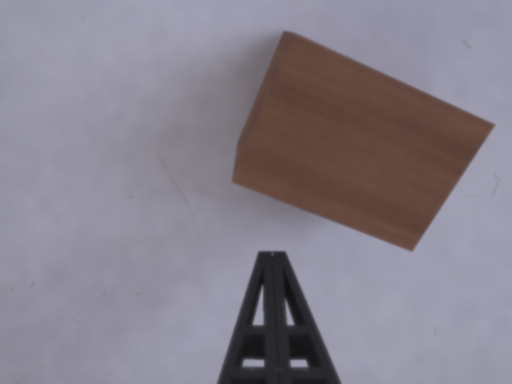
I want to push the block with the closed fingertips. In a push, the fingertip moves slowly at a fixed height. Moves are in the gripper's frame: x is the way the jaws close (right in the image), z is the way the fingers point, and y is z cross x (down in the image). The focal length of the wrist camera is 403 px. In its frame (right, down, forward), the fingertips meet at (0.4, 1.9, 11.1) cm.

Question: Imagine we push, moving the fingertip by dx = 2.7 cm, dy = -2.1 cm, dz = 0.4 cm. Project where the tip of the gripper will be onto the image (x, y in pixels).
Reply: (381, 190)

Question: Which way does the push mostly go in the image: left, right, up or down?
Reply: right

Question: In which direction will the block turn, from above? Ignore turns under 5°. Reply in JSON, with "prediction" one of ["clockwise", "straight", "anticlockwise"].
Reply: {"prediction": "anticlockwise"}

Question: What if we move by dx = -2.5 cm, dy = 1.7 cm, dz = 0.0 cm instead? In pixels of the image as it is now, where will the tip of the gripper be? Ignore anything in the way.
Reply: (184, 301)

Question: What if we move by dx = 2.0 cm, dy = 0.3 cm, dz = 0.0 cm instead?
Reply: (343, 269)

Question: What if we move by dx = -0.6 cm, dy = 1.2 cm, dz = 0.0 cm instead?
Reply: (249, 289)

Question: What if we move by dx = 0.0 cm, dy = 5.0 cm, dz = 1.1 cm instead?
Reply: (266, 337)
